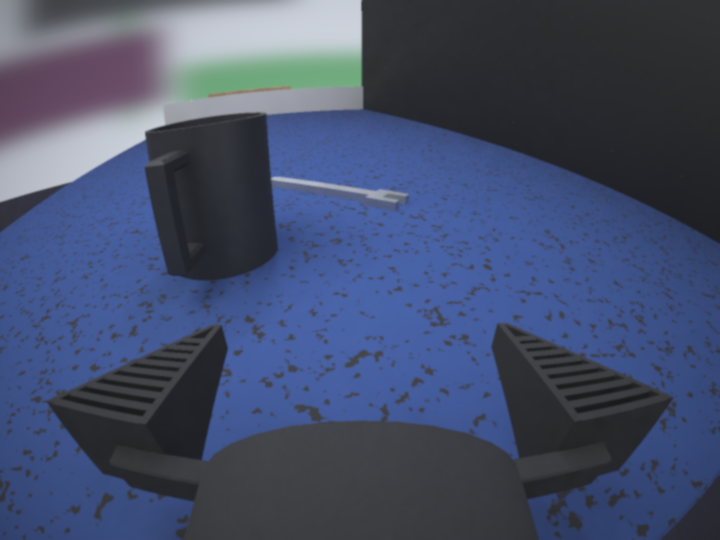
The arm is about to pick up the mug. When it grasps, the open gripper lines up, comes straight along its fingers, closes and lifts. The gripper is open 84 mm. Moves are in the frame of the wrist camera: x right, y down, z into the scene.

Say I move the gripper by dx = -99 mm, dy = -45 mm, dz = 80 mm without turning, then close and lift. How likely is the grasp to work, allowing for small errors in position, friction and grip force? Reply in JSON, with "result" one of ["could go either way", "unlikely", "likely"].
{"result": "likely"}
